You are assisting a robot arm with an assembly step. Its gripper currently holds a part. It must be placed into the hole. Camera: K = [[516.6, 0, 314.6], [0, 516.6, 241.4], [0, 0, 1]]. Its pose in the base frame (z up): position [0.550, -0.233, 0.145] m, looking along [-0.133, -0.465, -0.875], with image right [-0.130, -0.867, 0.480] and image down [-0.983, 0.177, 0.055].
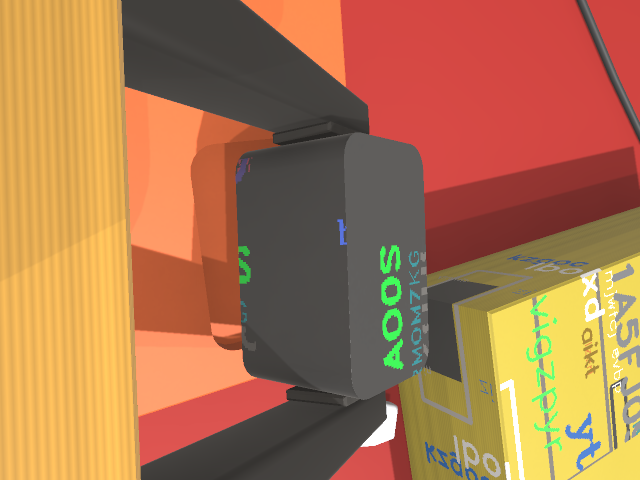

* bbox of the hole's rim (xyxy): [186, 134, 328, 356]
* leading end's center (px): (287, 261)
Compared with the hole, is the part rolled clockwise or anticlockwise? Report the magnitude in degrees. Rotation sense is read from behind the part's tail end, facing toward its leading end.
10° clockwise
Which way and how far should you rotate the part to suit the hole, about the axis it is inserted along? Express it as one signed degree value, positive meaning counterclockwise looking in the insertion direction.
+10°
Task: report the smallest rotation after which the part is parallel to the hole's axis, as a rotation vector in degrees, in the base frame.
[-23, -5, -2]
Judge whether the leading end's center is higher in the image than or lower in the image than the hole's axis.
lower
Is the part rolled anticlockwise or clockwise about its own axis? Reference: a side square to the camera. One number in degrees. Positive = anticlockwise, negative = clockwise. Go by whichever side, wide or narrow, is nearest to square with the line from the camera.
4
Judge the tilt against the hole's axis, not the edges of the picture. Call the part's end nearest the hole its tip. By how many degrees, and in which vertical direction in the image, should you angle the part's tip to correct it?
16° up
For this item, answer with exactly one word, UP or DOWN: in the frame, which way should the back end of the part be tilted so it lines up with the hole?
DOWN
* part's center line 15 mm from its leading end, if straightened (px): (328, 278)
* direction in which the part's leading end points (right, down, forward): [-0.78, 0.02, 0.62]
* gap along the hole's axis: 10 mm
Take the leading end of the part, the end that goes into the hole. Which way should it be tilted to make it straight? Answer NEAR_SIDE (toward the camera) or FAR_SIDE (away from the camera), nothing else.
FAR_SIDE
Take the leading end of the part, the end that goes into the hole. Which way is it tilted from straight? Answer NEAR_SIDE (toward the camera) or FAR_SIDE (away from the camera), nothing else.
NEAR_SIDE
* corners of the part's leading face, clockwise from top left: (234, 148), (323, 161), (330, 353), (243, 383)
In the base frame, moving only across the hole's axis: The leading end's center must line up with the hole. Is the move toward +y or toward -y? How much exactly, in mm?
0 mm
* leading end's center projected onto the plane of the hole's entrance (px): (266, 253)
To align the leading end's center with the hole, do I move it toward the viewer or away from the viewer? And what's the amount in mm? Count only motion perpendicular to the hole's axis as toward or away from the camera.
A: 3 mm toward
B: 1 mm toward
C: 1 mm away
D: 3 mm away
B
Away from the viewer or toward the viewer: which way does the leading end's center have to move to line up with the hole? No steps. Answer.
toward
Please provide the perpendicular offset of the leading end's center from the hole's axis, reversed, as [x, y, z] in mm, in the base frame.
[1.9, 0.2, 0.2]
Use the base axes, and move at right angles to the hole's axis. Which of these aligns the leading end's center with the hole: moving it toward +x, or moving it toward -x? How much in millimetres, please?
2 mm +x
